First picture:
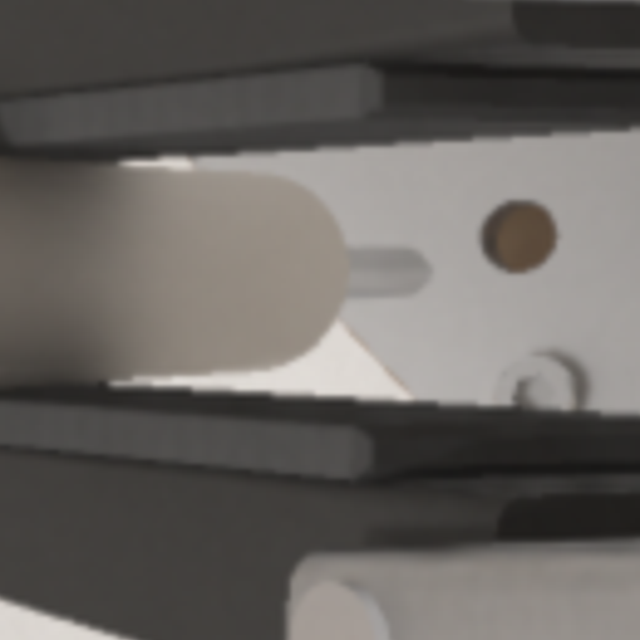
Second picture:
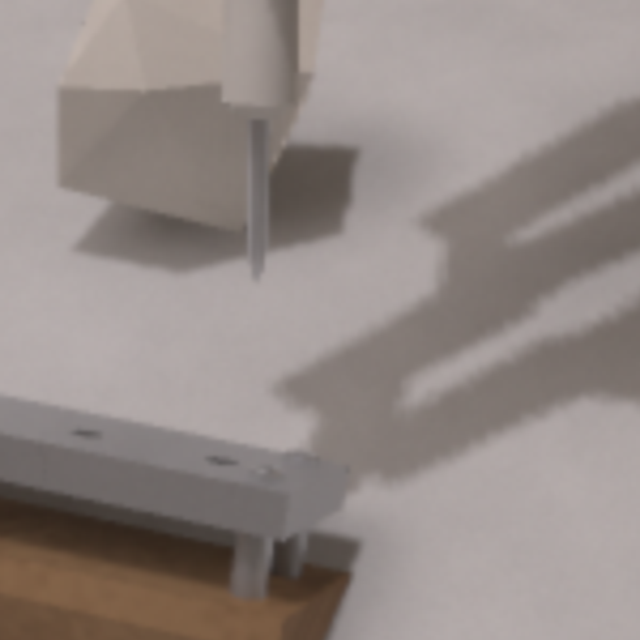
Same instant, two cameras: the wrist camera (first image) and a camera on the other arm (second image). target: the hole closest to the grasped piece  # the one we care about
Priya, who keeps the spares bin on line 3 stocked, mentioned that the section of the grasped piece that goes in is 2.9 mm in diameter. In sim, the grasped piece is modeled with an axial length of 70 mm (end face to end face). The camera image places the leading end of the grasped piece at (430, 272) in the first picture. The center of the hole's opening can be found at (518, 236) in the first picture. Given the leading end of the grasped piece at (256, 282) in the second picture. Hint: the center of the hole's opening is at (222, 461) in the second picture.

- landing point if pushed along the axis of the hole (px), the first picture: (510, 287)

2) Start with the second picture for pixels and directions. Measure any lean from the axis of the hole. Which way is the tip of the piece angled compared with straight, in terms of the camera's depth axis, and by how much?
Away from the camera, 6°

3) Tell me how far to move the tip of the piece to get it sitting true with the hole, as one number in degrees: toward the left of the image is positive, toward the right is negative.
7°

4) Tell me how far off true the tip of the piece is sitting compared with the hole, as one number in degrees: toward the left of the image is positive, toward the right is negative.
-7°
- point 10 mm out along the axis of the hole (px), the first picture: (489, 228)
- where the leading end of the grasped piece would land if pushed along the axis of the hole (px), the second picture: (229, 466)
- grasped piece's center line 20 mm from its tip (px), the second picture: (259, 134)

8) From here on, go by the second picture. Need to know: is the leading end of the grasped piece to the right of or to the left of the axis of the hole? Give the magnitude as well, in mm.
1.1 mm right

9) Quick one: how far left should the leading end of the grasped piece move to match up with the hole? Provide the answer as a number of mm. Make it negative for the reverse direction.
1.1

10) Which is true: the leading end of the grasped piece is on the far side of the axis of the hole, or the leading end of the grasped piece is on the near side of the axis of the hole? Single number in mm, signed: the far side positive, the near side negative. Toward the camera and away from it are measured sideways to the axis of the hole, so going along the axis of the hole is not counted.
-3.0

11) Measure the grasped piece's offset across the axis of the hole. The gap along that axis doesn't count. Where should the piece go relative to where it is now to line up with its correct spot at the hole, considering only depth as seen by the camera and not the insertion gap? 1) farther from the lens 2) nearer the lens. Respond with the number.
1
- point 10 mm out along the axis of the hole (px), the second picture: (232, 389)
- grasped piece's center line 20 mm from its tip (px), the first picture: (287, 272)

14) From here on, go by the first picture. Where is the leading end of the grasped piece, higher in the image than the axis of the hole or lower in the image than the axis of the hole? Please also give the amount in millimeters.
3.2 mm lower

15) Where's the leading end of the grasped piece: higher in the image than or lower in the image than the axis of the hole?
lower
